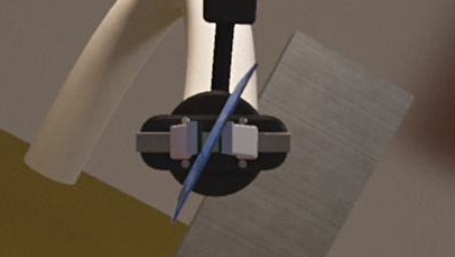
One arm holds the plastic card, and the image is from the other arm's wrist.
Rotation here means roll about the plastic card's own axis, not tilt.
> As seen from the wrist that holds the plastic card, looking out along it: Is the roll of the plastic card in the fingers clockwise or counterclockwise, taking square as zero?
Counterclockwise
